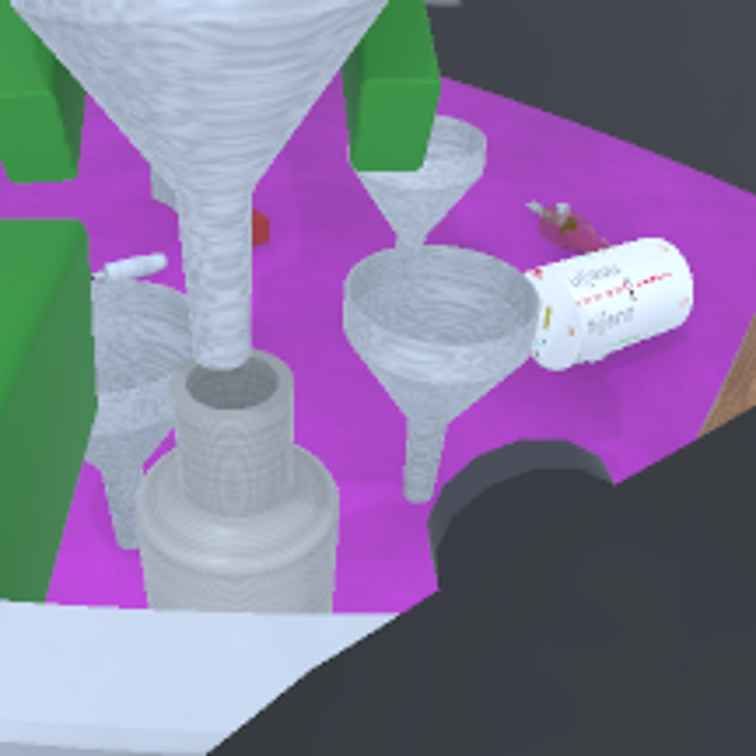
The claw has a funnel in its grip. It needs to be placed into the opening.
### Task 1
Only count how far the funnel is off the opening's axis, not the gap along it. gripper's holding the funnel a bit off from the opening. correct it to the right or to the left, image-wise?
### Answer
to the right
